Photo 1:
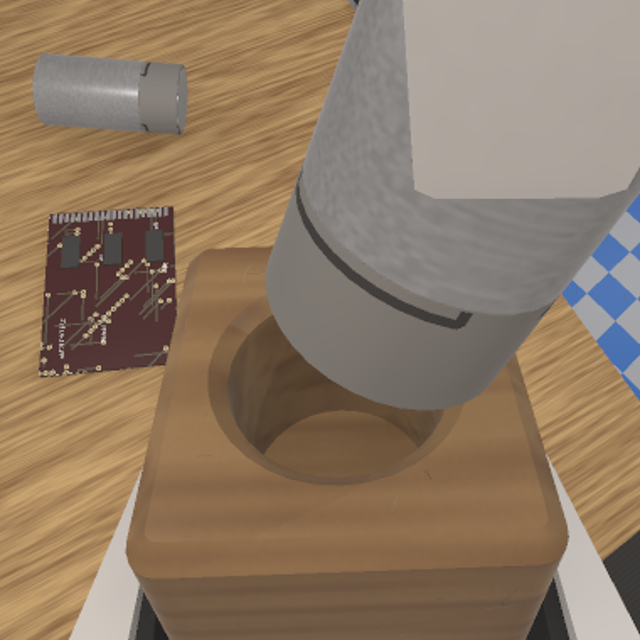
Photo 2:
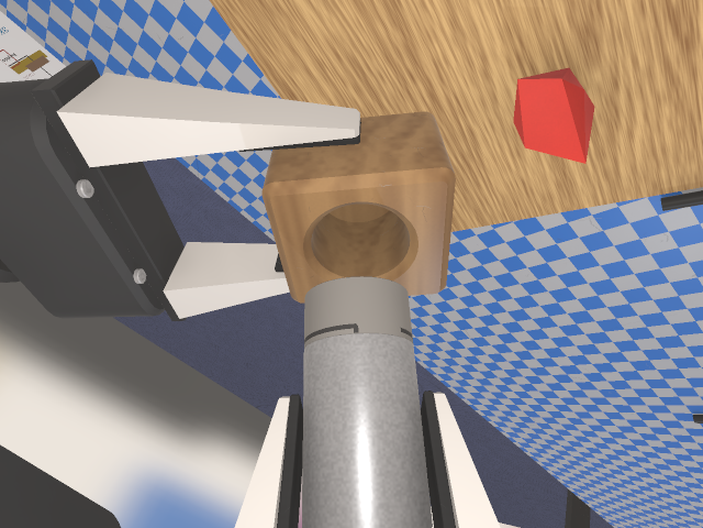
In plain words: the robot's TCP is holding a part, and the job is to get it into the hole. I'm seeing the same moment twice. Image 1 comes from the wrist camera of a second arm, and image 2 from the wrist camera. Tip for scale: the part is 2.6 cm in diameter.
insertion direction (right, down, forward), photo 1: [0.03, 0.76, 0.65]
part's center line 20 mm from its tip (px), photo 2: (360, 377)
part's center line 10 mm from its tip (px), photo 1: (424, 233)
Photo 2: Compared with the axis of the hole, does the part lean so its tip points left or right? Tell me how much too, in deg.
1 degree left
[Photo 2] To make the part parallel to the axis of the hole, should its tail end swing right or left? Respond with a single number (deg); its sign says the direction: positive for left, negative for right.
1
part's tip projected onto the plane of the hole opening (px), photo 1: (384, 375)
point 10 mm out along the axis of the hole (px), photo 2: (361, 276)
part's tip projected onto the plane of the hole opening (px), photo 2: (355, 264)
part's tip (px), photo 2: (356, 297)
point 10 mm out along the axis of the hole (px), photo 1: (335, 305)
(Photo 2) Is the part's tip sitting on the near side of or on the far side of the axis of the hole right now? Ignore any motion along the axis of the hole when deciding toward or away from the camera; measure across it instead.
far side
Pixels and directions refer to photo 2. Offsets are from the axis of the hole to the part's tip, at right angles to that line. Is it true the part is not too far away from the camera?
No
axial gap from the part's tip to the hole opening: 12 mm
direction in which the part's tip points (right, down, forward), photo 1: [-0.31, 0.73, 0.61]
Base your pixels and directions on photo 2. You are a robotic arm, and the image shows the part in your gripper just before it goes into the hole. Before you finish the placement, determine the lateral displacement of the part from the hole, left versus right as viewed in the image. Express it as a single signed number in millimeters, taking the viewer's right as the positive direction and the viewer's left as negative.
-2 mm
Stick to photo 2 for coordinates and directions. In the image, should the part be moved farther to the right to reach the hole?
Yes
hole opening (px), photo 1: (337, 364)
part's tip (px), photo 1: (386, 303)
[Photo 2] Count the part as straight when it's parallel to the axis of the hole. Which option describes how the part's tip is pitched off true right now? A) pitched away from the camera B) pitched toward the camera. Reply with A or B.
B
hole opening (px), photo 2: (360, 249)
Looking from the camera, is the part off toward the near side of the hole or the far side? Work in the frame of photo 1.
Near side
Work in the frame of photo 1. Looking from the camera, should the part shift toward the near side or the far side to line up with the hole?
Far side
